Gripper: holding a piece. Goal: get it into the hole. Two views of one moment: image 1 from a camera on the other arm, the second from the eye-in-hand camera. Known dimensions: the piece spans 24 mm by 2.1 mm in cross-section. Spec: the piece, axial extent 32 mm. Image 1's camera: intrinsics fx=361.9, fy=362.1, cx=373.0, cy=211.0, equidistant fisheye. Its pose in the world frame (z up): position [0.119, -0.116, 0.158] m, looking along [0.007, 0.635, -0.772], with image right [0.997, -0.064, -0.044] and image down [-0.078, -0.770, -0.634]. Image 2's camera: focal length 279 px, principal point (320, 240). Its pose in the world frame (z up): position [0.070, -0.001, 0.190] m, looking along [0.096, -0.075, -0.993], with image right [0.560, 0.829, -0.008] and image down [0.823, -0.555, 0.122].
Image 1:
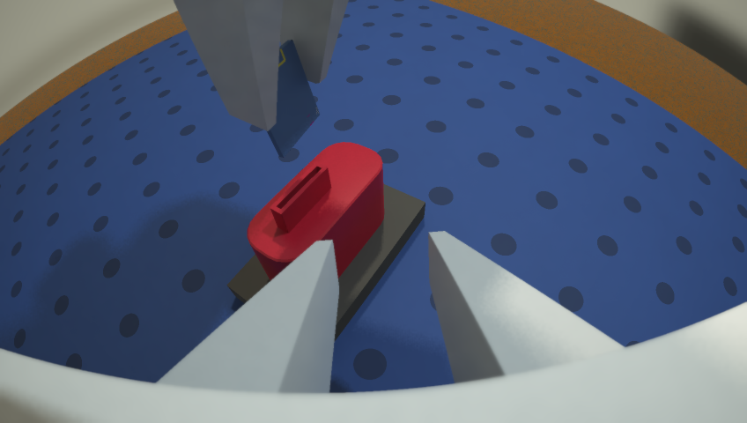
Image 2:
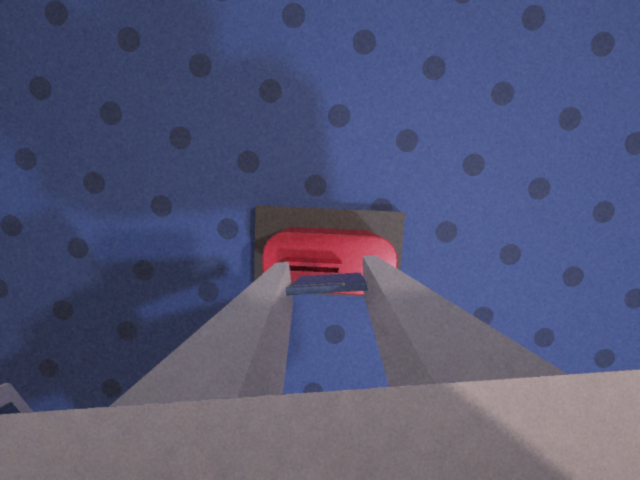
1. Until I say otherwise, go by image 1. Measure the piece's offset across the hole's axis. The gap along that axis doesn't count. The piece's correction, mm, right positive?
-5 mm

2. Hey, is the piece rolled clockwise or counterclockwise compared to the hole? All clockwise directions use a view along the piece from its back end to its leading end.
counterclockwise

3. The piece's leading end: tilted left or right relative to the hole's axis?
right

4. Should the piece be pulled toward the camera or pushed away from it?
pulled

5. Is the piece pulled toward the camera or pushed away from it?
pushed

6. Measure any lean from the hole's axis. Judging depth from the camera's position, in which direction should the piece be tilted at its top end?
Toward the camera's position

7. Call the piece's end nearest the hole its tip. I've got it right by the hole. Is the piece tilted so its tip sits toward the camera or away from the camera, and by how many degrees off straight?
Tip toward the camera, 3°

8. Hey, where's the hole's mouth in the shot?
(299, 186)

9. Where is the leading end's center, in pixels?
(300, 135)

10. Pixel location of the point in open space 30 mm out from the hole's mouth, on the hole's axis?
(282, 123)

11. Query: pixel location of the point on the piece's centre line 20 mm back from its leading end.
(281, 88)

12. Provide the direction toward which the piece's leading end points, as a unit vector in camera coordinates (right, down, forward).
[0.20, 0.62, 0.76]

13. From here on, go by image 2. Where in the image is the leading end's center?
(330, 276)

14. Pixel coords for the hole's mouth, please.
(312, 269)

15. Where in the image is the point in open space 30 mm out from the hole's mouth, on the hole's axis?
(310, 287)

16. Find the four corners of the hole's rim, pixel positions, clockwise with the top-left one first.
(287, 265), (338, 267), (338, 272), (287, 270)

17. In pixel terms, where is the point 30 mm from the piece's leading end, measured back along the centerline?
(326, 288)

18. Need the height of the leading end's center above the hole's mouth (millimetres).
19 mm

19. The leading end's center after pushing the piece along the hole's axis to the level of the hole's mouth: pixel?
(329, 266)

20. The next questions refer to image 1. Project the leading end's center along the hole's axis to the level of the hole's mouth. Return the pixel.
(309, 172)
